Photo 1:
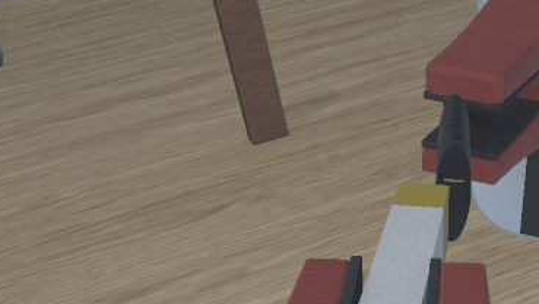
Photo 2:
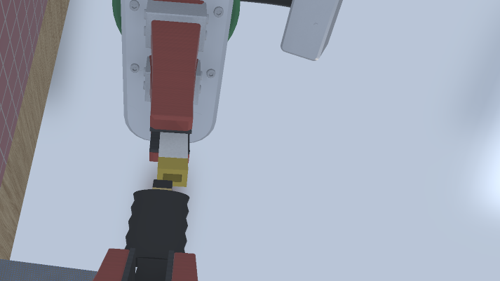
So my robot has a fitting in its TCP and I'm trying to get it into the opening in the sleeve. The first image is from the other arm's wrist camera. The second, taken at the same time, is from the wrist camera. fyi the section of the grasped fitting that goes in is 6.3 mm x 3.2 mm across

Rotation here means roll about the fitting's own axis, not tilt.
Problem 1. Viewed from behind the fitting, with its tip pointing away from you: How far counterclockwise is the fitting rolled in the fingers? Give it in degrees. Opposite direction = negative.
0
